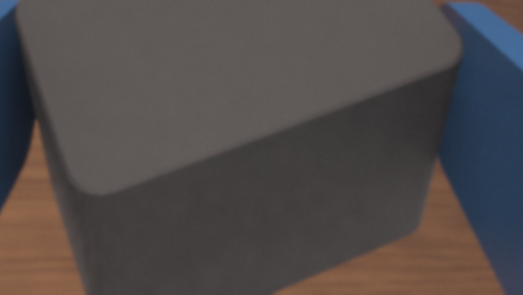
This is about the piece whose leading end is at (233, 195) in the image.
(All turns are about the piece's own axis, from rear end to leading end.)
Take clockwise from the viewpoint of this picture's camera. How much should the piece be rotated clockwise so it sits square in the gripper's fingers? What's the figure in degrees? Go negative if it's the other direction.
+24
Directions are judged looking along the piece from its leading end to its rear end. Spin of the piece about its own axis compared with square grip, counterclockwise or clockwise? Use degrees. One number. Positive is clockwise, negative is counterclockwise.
+24
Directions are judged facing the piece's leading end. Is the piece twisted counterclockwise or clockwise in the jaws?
Clockwise
